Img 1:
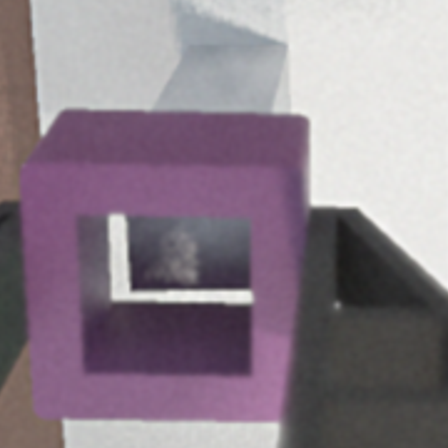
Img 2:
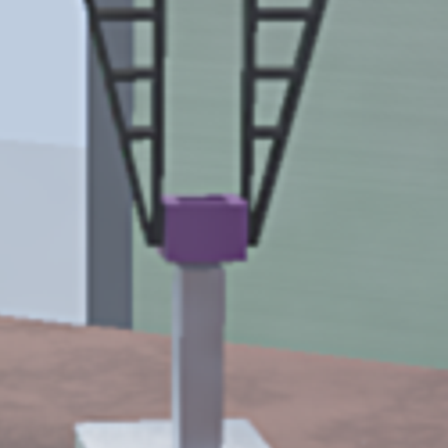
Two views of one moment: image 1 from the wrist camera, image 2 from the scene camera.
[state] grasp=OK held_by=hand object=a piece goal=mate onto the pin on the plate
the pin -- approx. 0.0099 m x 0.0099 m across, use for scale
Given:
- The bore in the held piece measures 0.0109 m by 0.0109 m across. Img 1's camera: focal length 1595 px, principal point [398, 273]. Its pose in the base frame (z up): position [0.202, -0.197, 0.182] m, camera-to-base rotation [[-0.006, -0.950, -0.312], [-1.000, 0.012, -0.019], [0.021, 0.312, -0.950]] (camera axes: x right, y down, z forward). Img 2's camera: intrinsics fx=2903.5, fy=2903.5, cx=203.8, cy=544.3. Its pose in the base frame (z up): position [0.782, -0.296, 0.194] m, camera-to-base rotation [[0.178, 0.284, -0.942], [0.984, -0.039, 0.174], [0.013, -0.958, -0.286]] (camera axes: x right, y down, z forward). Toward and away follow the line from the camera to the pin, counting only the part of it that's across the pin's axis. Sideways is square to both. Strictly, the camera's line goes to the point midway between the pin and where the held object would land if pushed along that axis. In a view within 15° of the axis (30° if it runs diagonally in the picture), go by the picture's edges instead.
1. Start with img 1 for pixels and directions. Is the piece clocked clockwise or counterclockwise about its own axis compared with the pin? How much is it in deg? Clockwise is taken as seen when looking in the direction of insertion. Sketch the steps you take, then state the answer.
Across its leading end, its midline runs from [62, 227] to [310, 232]
Matched to the pin, that would run from [62, 231] to [310, 228]
So it's rolled about 2° clockwise
Answer: 2° clockwise
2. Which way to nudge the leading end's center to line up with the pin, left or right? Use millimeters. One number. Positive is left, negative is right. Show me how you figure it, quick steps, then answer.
Leading end at [186, 229], pin at [194, 226]
Gap along the axis ≈ 1.8 mm
Pushed straight on, it lands at [189, 222]
Its miss has a component of 5.7 px left
Scale that way ≈ 14.06 px/mm
Offset = 5.7 / 14.06 = 0.4 mm
Answer: -0.4
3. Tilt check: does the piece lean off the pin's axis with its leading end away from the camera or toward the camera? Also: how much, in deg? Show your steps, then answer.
If it were straight, the piece would be seen about 18° from end-on
It's seen about 21° from end-on
Its back end leans 21 - 18 = 3° away from the camera, so its leading end points toward the camera
Answer: 3° toward
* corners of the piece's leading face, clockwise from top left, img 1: [56, 107], [311, 112], [309, 345], [68, 341]
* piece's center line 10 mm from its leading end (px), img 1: [170, 281]
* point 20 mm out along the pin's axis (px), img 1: [160, 321]
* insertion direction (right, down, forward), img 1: [-0.02, -0.31, 0.95]
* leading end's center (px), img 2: [201, 257]
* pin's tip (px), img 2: [199, 265]
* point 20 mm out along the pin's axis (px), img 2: [200, 173]
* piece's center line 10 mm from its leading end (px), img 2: [201, 211]
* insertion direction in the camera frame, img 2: [-0.01, 0.96, 0.29]
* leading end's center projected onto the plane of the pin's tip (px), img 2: [200, 265]
